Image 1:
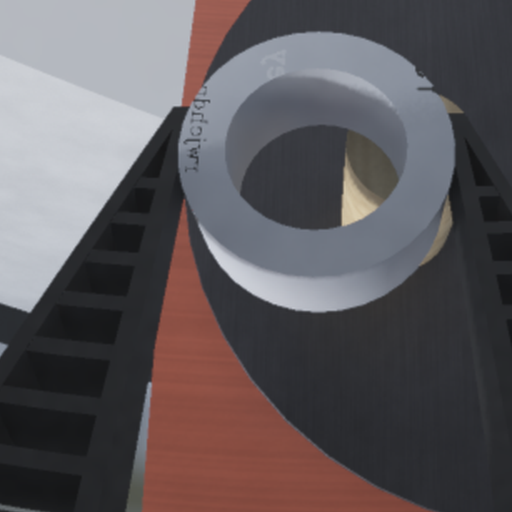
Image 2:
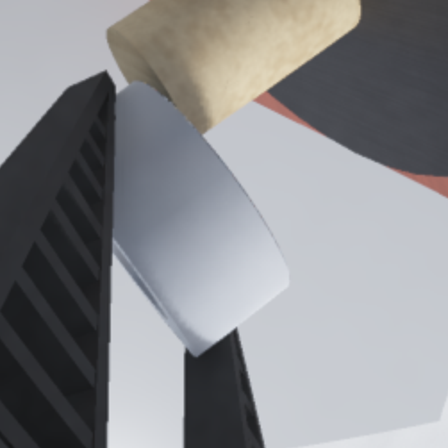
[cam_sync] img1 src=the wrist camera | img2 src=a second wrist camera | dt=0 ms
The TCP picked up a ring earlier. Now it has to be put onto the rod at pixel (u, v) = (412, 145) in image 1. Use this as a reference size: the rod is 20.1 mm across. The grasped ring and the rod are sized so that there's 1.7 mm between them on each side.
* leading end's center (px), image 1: (320, 195)
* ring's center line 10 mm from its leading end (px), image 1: (317, 165)
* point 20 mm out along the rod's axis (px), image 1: (426, 77)
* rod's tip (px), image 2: (146, 87)
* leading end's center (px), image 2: (209, 184)
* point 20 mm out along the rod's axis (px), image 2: (29, 167)
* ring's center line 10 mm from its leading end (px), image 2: (152, 227)
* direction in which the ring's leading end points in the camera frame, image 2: [0.80, -0.58, 0.14]
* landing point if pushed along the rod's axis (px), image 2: (214, 181)
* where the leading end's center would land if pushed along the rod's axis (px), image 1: (320, 197)

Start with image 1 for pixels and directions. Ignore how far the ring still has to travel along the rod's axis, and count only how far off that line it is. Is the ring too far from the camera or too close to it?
Too close to the camera, by 10.3 mm.

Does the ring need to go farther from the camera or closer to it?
Farther from the camera, by 10.3 mm.

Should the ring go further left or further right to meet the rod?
right

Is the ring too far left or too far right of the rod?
left

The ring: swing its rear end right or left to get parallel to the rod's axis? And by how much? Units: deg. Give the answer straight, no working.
2° right

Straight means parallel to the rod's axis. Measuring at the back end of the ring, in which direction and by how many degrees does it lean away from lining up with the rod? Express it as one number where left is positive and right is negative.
+2°
